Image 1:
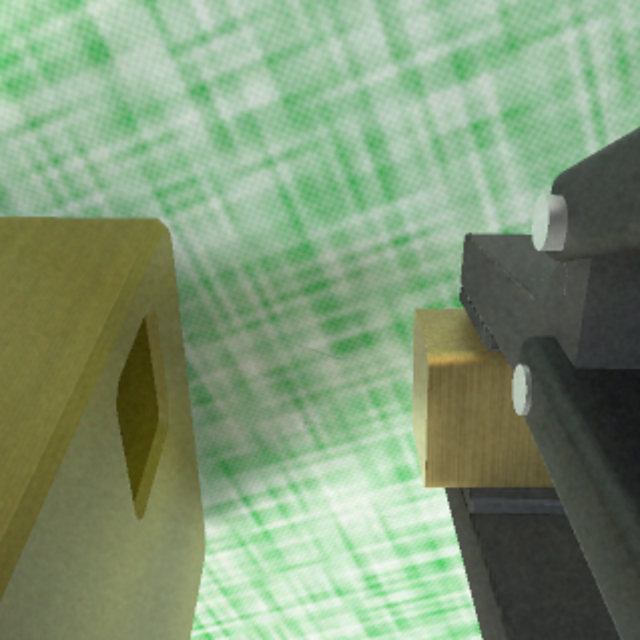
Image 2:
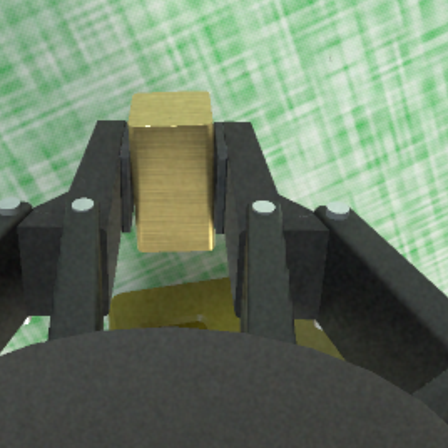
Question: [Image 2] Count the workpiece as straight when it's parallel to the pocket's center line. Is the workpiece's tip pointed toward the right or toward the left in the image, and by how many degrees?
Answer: Toward the right, 2°

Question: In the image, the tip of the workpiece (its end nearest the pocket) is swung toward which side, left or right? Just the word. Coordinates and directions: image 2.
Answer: right

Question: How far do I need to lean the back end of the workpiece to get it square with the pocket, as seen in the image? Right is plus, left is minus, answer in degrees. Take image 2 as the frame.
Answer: 2°

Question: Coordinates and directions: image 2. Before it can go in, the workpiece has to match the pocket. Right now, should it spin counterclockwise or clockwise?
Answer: counterclockwise

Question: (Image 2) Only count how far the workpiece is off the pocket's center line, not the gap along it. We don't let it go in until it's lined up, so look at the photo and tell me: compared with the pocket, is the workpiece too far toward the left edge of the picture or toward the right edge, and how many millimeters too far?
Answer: Toward the left edge, 0.7 mm

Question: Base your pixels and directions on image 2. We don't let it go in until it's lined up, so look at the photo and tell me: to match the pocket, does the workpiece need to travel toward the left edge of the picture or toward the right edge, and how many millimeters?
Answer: Toward the right edge, 0.7 mm

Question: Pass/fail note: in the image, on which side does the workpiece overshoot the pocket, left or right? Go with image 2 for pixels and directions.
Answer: Left

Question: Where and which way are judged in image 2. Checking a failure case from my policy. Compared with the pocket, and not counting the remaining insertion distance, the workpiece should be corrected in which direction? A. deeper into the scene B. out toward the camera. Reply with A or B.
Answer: B

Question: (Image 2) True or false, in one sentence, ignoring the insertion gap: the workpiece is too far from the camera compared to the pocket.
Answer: True, it is too far from the camera.

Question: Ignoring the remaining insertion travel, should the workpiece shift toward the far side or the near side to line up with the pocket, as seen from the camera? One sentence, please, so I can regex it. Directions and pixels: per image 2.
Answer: It should shift toward the near side.
